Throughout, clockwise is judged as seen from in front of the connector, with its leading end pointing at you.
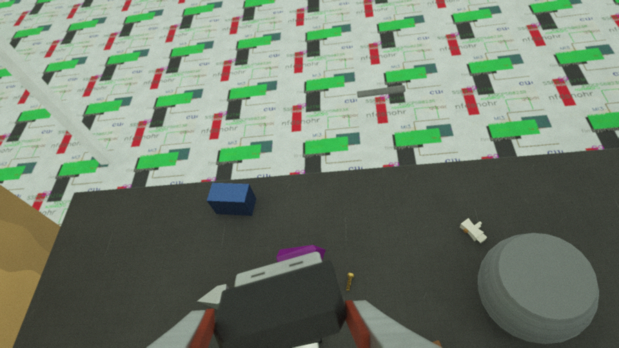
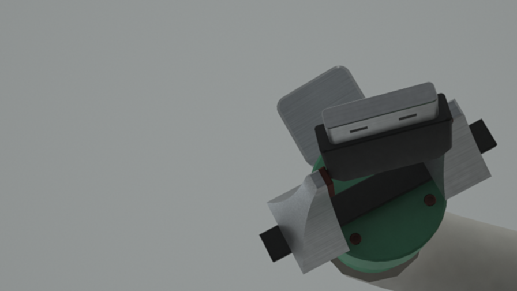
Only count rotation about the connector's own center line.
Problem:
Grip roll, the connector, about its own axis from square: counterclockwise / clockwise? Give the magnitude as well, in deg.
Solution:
clockwise, 14.6°
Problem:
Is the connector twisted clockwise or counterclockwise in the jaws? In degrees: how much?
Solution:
clockwise, 14.6°
